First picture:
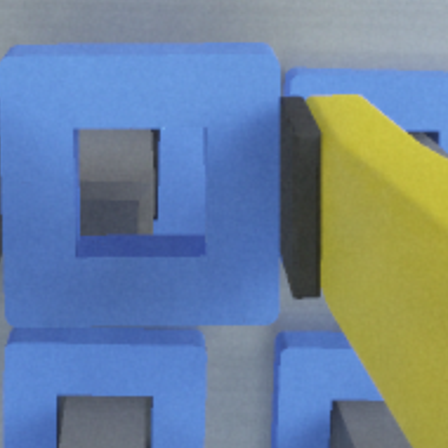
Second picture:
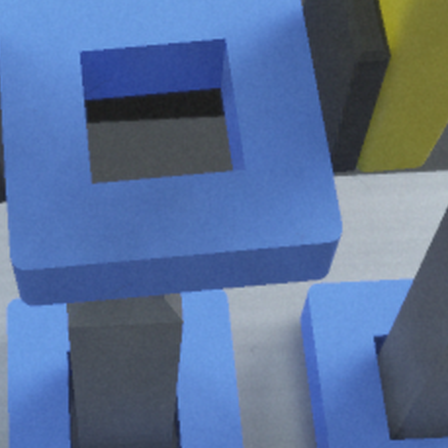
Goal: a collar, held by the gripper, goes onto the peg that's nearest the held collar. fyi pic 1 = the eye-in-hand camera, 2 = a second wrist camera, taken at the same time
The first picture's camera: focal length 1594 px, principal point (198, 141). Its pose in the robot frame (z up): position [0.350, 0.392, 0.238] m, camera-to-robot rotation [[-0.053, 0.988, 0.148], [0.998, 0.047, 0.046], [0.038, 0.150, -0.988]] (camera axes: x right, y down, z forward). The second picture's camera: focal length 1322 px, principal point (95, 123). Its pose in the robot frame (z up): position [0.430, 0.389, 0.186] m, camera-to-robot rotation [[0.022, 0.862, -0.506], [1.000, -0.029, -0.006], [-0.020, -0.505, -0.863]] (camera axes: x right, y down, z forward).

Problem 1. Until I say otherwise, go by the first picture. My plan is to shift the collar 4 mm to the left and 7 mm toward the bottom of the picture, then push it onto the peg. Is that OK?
No. Swing the collar's back end 2.4° toward the top of the picture, pivoting on its leading end. Twist it 2.1° clockwise, as seen from its back end. Then make that move, and slide it straight on.

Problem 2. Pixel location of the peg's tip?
(104, 232)

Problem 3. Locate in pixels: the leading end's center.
(142, 174)

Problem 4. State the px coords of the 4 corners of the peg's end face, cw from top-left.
(70, 198), (138, 200), (137, 266), (69, 265)

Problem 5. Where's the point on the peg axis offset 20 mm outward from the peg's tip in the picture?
(99, 280)

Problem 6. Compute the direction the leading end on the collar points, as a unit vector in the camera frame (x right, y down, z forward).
[-0.02, -0.19, 0.98]

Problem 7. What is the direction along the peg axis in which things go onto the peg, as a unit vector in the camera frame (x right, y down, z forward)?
[-0.04, -0.15, 0.99]

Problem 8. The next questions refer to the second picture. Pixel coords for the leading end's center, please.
(159, 155)

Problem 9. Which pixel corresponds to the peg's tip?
(122, 263)

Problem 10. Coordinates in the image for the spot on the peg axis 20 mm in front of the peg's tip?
(121, 149)

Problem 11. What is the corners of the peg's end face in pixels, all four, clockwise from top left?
(81, 230), (158, 226), (164, 298), (84, 302)

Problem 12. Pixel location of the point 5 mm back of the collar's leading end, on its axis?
(160, 127)

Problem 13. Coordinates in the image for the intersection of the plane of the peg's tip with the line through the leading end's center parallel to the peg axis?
(158, 188)

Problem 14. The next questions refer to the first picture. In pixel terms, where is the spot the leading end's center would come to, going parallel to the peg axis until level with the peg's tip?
(141, 163)
